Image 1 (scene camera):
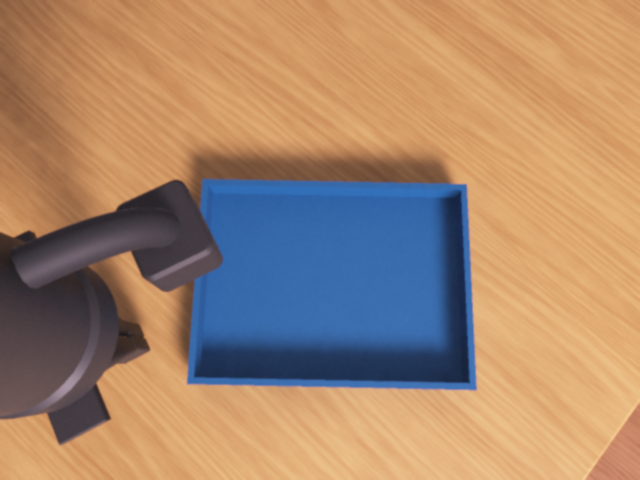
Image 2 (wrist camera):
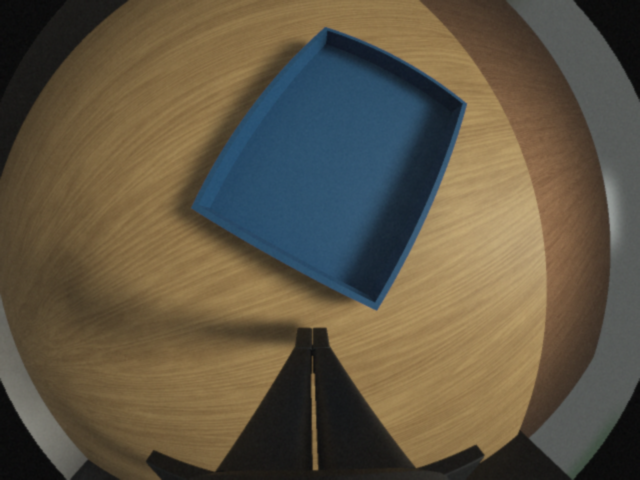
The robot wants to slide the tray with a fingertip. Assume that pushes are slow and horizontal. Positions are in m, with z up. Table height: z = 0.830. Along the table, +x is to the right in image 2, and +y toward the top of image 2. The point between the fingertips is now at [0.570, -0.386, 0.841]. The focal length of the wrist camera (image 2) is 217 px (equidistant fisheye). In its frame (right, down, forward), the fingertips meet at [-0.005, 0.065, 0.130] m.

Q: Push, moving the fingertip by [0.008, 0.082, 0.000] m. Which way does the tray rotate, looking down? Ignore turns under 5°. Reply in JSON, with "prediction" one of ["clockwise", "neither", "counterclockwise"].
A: {"prediction": "neither"}

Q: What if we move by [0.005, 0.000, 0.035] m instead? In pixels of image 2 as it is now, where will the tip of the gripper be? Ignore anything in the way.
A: [321, 370]

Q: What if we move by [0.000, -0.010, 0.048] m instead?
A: [313, 401]
